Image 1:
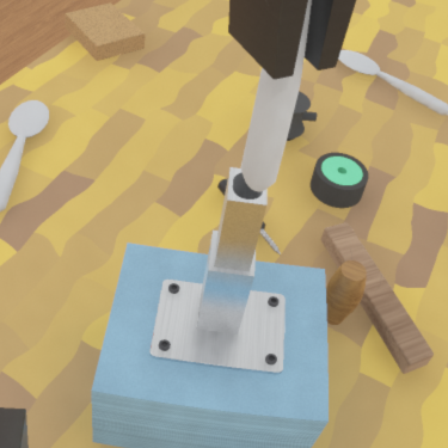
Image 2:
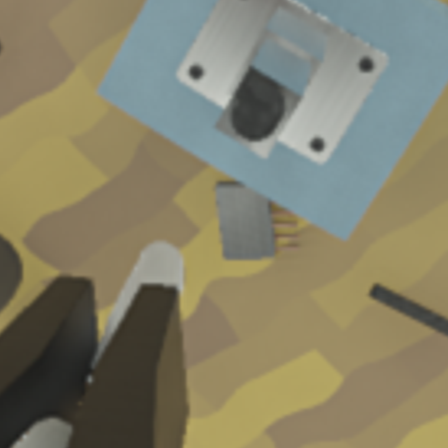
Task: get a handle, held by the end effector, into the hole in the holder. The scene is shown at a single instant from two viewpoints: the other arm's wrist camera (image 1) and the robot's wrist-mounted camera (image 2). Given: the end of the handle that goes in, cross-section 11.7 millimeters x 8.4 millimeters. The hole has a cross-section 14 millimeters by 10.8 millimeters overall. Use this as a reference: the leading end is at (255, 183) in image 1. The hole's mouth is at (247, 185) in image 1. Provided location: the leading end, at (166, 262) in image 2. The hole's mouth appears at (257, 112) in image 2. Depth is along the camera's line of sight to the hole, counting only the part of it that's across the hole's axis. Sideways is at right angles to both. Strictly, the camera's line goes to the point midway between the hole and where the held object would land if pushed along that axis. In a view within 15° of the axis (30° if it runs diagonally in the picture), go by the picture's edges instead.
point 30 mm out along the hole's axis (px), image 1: (262, 117)
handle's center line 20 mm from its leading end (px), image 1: (269, 126)
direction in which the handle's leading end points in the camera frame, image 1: [-0.08, 0.84, 0.54]
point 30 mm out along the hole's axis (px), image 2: (238, 153)
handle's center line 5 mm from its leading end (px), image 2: (162, 271)
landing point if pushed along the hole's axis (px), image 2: (192, 212)
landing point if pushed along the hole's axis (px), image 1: (241, 247)
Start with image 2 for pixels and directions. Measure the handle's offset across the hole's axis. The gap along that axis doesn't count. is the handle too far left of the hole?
yes
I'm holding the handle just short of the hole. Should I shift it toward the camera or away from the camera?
I should shift it toward the camera.
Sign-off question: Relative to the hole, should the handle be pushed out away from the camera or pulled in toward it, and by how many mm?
In toward the camera, 29.0 mm
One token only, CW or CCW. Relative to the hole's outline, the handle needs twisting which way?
CW
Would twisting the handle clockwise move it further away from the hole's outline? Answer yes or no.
No
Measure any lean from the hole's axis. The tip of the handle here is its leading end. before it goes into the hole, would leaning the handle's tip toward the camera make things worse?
no
